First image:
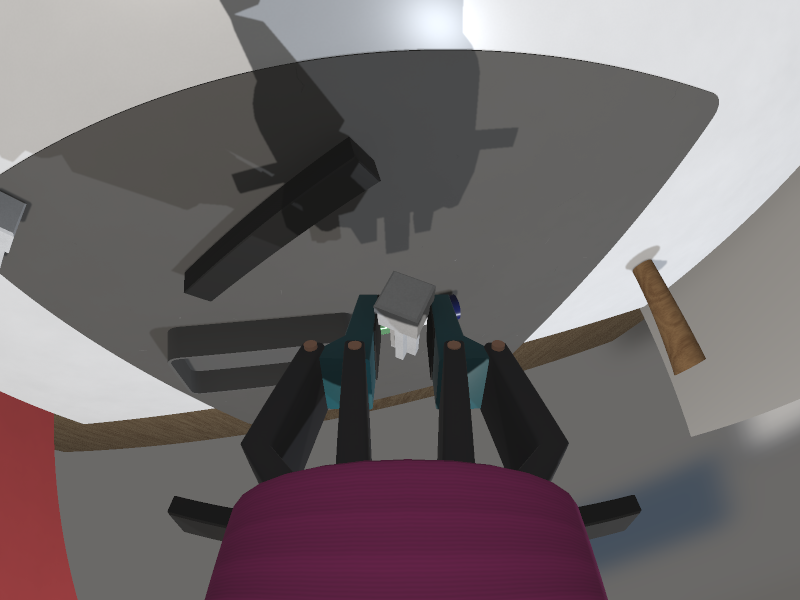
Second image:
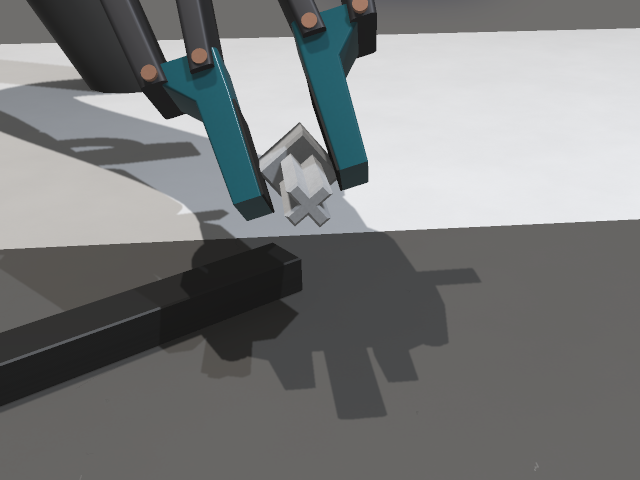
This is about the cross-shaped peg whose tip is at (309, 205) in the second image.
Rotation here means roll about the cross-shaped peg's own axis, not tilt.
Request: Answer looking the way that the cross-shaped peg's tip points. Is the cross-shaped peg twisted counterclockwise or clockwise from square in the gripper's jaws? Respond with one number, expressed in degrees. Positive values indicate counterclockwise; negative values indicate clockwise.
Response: -23.9
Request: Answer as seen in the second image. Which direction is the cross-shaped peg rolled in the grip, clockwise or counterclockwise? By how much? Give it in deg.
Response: counterclockwise, 23.9°
